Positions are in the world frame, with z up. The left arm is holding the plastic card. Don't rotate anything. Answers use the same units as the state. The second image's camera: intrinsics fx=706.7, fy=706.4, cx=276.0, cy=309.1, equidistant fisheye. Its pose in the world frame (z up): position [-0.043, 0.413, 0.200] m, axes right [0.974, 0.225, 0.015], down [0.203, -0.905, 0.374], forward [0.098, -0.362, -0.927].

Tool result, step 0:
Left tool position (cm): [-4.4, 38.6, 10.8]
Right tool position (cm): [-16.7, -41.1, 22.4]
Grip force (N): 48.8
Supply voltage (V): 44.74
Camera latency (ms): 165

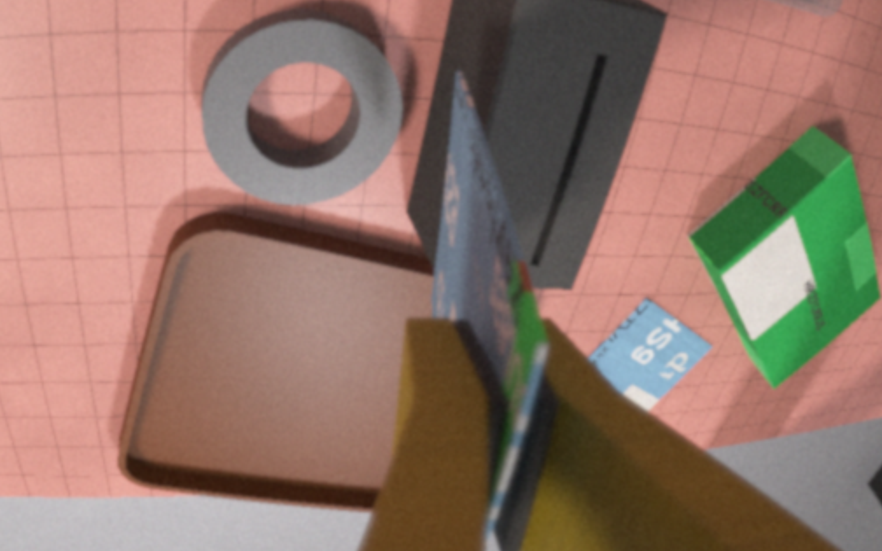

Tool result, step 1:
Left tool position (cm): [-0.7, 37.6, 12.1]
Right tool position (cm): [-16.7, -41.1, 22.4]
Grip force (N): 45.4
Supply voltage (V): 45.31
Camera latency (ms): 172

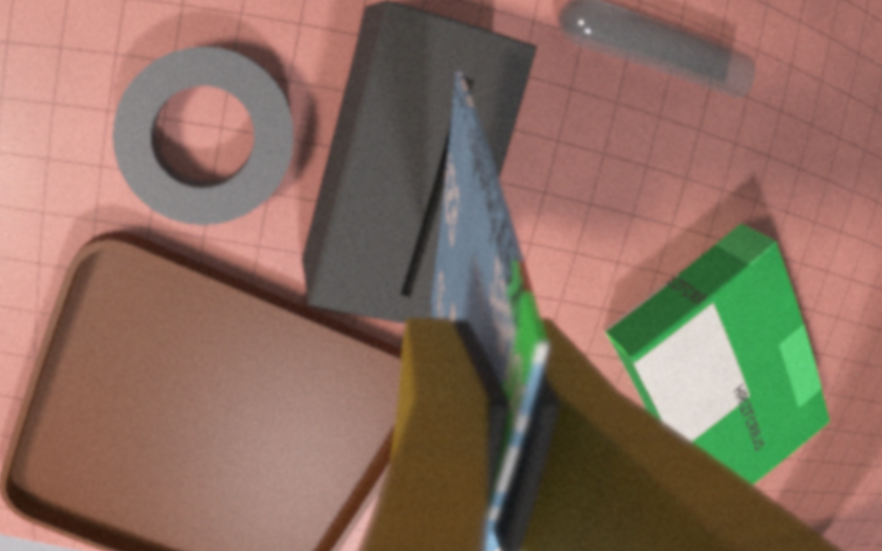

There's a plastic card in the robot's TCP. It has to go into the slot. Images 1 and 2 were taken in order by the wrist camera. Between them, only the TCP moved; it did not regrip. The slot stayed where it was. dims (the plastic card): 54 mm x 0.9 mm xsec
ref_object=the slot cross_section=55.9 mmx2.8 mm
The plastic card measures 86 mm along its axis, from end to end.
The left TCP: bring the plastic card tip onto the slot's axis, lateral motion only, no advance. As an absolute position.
[-0.3, 37.3, 12.1]
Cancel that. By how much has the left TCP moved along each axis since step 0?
[3.7, -1.0, 1.3]
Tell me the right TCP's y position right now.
-41.1 cm
